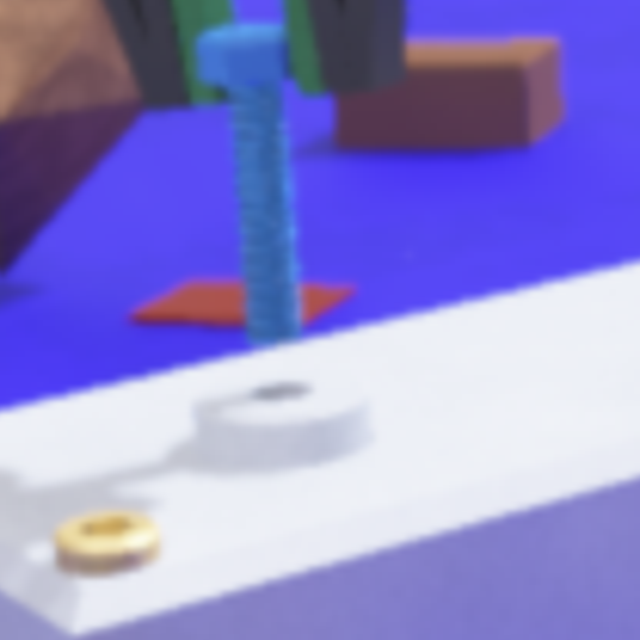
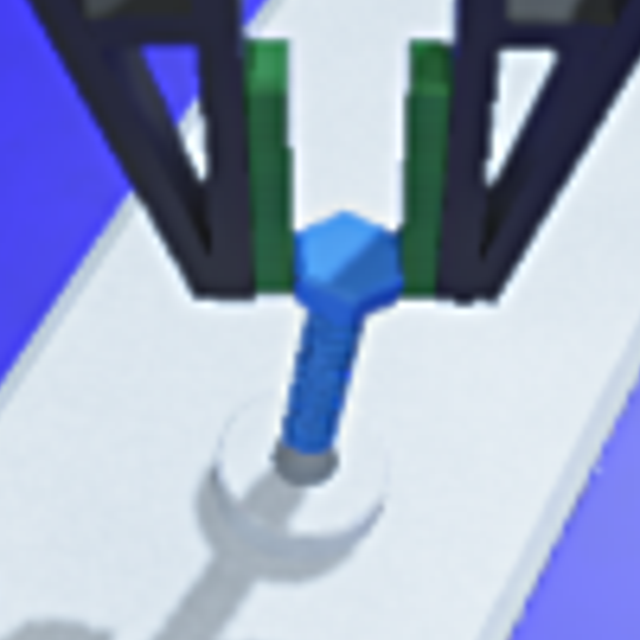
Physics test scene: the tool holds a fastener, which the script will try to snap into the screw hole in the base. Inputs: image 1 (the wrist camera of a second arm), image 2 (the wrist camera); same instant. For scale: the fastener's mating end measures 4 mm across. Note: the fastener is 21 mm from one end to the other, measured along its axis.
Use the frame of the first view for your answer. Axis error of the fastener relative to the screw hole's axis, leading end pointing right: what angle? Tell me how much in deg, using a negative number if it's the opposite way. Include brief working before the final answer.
Leading end at (274,340)
20 mm back along its center line: (252,48)
If it were straight, that would be at (250,48)
The difference has a component of 1.6 px right
At about 15.15 px/mm, that's 1.6 / 15.15 = 0.1 mm
Its rear end leans asin(0.1 / 20) = 0° that way
Final answer: 0
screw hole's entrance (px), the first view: (280,391)
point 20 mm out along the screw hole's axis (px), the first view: (256,103)
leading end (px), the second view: (309,431)
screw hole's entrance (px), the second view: (304,458)
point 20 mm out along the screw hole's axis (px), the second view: (338,295)
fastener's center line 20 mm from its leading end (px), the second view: (347,262)
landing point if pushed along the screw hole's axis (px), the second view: (303,459)
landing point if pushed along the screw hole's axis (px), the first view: (278,392)
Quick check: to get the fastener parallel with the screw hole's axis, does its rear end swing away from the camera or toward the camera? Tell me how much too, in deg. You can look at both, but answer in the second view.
0°
